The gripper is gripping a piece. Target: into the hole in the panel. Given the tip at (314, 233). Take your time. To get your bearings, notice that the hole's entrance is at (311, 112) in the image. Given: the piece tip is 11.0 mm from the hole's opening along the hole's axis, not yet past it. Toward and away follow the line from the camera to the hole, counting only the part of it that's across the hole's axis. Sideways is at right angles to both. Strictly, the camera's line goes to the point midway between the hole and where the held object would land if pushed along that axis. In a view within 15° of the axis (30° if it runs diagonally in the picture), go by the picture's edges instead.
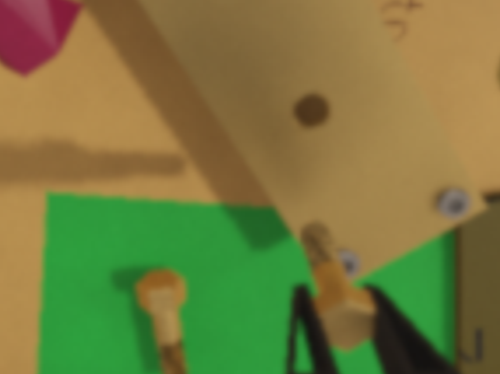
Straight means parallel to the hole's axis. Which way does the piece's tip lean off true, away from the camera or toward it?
Toward

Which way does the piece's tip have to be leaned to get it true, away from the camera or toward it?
Away

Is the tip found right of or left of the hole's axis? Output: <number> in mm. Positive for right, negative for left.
-10

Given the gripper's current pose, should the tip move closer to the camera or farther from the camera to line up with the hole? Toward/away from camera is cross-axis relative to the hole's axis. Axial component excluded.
Closer

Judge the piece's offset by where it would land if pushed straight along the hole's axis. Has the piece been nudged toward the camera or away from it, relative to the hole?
Away from it

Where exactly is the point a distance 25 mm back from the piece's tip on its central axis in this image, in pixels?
(342, 311)

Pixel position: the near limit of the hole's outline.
(305, 97)

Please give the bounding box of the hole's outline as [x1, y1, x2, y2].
[294, 95, 329, 129]

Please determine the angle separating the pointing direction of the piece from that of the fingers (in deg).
0°

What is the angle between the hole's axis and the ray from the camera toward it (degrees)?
24°

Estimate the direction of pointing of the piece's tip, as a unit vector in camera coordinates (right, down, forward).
[-0.03, -0.41, 0.91]

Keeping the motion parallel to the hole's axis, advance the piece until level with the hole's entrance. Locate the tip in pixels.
(304, 208)

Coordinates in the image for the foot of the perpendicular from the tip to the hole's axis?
(323, 133)
